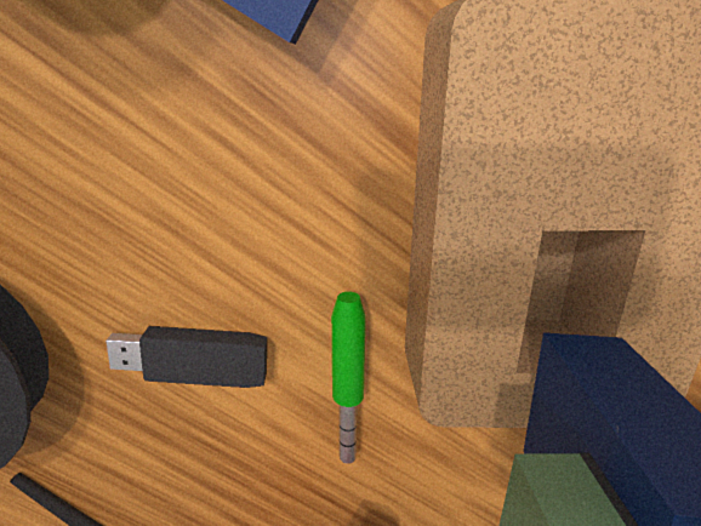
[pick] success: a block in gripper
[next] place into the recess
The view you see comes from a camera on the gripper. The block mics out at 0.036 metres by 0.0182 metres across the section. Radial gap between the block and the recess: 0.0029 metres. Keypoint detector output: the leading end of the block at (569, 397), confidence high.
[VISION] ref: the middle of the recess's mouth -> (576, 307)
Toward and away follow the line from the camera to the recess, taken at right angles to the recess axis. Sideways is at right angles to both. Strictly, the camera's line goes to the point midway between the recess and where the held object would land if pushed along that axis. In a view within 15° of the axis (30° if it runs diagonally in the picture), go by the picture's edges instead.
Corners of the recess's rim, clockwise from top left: (542, 230), (645, 230), (605, 373), (515, 373)
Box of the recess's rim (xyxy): [515, 230, 645, 373]
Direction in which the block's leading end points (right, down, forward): [0.12, -0.29, 0.95]
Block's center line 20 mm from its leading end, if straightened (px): (616, 464)
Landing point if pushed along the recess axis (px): (555, 377)
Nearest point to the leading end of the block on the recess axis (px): (592, 324)

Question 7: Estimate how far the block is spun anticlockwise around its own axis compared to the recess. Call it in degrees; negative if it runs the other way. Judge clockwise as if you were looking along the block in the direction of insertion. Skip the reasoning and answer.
-1

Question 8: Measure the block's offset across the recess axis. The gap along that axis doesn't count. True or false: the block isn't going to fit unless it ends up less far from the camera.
True

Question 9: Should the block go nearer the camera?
Yes

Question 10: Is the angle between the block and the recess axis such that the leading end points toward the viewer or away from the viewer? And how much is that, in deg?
8° away

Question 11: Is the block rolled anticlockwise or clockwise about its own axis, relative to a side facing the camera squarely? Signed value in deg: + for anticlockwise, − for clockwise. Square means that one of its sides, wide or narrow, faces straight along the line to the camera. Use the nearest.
-36
